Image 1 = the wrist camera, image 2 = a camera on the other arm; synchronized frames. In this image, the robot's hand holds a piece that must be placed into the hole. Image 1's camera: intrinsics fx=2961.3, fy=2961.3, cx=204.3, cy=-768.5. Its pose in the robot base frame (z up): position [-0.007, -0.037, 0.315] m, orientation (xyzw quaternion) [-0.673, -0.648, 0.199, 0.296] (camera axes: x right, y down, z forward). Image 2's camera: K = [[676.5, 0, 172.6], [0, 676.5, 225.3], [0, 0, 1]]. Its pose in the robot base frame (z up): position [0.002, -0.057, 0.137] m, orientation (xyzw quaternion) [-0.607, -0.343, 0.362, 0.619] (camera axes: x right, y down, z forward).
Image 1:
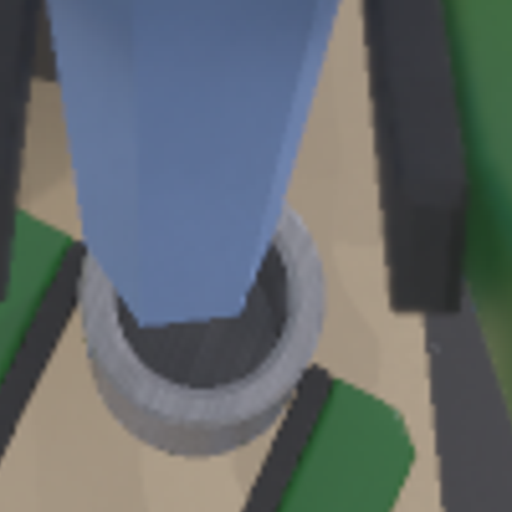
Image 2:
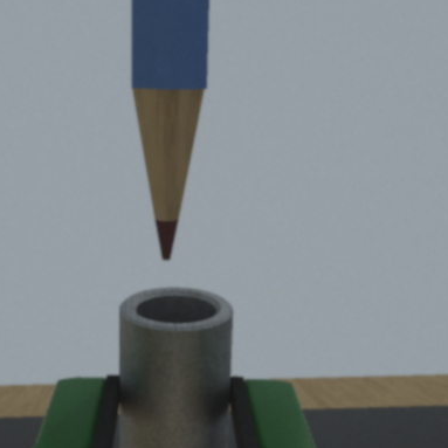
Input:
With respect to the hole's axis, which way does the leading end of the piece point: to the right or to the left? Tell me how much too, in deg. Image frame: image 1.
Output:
0.0°
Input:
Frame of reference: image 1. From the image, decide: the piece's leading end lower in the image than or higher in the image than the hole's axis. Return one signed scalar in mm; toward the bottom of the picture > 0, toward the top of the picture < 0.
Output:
0.0
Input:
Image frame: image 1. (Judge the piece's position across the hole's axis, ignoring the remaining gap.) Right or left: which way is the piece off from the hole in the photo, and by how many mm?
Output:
Left, 1.7 mm
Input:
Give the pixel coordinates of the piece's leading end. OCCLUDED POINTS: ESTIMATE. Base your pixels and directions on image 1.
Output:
(177, 281)
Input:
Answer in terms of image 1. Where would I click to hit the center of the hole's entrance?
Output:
(202, 294)
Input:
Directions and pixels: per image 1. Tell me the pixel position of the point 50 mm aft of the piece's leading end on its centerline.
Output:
(186, 154)
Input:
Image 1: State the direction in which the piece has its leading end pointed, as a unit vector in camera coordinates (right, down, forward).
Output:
[-0.02, 0.44, 0.90]
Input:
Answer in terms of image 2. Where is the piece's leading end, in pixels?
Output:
(166, 259)
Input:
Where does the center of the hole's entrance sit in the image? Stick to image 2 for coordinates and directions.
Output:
(176, 305)
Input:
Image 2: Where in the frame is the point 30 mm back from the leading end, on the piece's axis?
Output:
(169, 29)
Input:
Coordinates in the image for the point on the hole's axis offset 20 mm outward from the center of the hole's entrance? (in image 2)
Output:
(178, 163)
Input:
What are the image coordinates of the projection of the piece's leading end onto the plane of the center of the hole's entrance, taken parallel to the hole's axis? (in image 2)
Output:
(165, 307)
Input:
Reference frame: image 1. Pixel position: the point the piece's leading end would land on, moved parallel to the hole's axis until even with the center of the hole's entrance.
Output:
(176, 294)
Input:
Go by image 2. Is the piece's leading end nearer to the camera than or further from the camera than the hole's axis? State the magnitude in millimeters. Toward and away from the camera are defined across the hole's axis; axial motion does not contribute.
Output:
Nearer, 0.8 mm
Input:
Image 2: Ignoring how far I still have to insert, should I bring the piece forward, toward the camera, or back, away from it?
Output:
I should bring it back.
